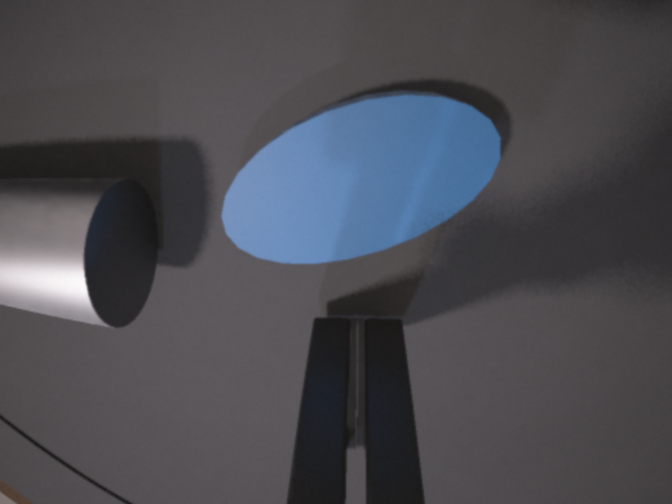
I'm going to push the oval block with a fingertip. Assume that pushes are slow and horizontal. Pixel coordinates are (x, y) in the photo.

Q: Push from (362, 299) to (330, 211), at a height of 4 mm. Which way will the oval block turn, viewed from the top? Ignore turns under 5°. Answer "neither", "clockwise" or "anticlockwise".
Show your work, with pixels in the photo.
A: In the photo, it goes mostly up.
The center of mass is at (356, 176).
The push's line passes left of the center of mass.
Pushing up, left of the center of mass, turns it clockwise.
Answer: clockwise
